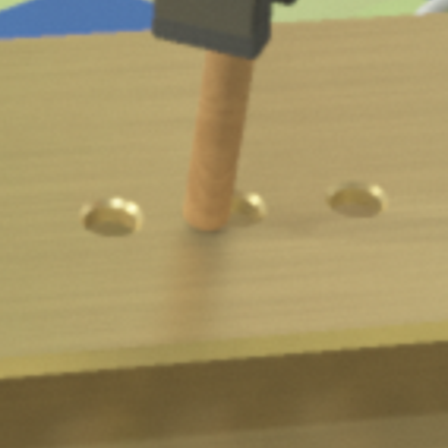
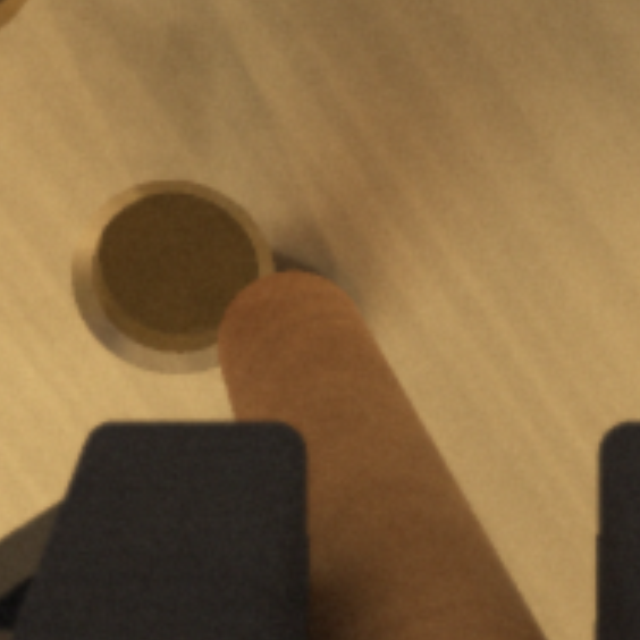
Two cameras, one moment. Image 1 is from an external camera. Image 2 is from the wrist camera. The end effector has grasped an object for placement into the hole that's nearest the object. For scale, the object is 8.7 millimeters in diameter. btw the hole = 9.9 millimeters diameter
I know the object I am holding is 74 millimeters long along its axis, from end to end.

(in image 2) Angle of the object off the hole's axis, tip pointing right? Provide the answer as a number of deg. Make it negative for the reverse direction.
-7
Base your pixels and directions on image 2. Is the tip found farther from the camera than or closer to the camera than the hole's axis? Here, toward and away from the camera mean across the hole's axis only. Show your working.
Image 2: tip at (291, 344), hole at (173, 278)
Image 1: tip at (206, 212), hole at (234, 208)
Let g be the gap along the axis, d the offset away from image 2's camera, and s the offset to the right in image 2
s ≈ 7.7 mm
In image 2 it looks 1.2 mm out along the axis: 0.3 g + 0.95 d - 0.08 s = 1.2
In image 1 it looks -1.3 mm out along the axis: 0.81 g + 0.32 d - 0.49 s = -1.3
Solving: g = 2.6 mm, d = 1.1 mm
Final answer: farther
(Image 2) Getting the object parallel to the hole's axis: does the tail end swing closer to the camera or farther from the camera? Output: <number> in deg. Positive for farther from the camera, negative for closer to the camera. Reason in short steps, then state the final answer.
Tip at (291, 344)
30 mm back along its center line: (349, 482)
If it were straight, that would be at (251, 544)
The difference has a component of 81.7 px closer to the camera
At about 20.14 px/mm, that's 81.7 / 20.14 = 4.1 mm
Its tail end leans asin(4.1 / 30) = 8° that way, so its tip points farther from the camera
Final answer: +8
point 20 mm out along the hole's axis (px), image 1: (243, 119)
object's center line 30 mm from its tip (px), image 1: (224, 95)
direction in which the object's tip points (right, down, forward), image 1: [-0.07, 0.74, 0.67]
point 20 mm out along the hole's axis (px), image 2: (130, 390)
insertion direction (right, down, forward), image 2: [0.00, -0.28, 0.96]
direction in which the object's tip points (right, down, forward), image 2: [-0.15, -0.18, 0.97]
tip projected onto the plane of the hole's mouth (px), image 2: (294, 330)
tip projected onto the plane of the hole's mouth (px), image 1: (205, 224)
